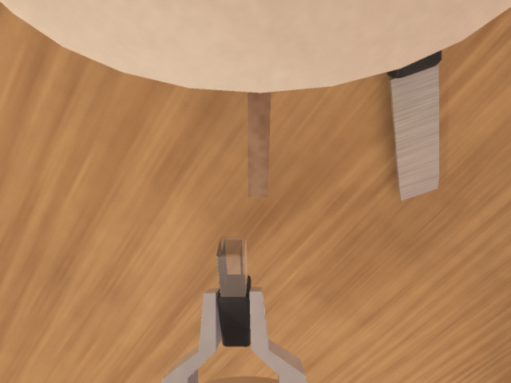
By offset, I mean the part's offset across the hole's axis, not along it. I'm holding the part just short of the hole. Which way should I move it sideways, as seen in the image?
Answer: Left.
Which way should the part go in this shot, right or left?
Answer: It should go left.
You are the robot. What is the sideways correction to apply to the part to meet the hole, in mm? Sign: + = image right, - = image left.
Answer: -10.9 mm
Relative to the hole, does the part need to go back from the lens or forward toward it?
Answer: Back from the lens, 1.8 mm.
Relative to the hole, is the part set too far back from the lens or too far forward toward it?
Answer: Too far forward toward the lens, 1.8 mm.
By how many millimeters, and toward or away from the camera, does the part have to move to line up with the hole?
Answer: 1.8 mm away from the camera.
